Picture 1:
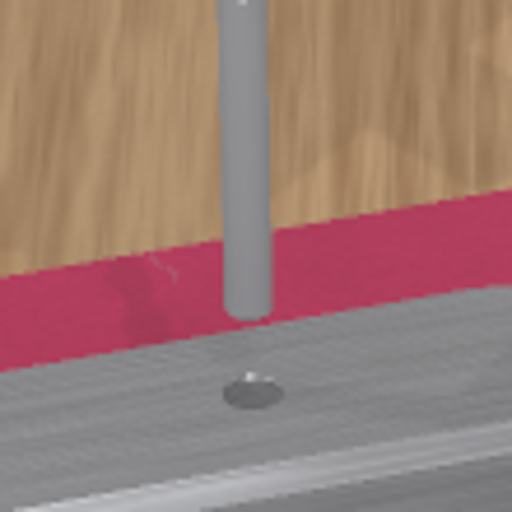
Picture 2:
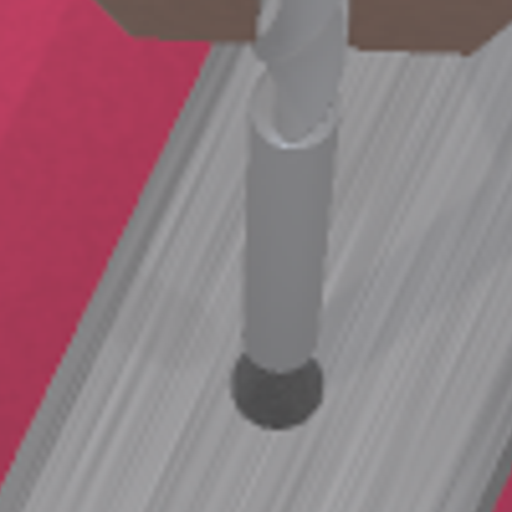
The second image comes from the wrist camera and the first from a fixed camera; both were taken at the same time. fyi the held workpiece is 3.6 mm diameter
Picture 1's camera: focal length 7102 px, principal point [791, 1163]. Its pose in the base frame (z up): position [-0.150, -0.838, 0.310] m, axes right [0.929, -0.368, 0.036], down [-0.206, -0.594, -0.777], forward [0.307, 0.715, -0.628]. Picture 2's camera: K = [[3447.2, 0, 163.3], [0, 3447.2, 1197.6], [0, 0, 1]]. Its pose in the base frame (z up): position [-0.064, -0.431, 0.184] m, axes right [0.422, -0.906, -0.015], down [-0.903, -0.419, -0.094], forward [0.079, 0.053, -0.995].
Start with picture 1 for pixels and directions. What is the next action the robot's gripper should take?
It's lined up and straight, so guide it straight in.
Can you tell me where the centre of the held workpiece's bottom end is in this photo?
[248, 310]
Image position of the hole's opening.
[252, 392]
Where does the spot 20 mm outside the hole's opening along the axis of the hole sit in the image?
[249, 160]
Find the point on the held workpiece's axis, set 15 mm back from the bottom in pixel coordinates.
[244, 135]
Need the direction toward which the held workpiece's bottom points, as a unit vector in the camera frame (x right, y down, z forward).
[-0.03, 0.77, 0.64]
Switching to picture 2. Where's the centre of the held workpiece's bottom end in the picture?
[279, 337]
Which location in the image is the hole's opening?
[277, 383]
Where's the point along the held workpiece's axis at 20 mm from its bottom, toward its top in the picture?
[290, 174]
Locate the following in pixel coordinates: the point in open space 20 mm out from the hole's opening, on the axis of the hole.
[285, 230]
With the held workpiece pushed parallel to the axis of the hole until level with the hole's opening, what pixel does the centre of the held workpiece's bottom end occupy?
[277, 389]
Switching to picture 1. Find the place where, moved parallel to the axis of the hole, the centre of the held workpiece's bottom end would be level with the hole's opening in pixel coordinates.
[249, 394]
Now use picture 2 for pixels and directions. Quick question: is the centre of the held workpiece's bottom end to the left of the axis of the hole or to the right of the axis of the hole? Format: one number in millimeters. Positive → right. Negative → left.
0.0
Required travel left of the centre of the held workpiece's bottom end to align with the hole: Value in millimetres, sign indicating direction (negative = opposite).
0.0
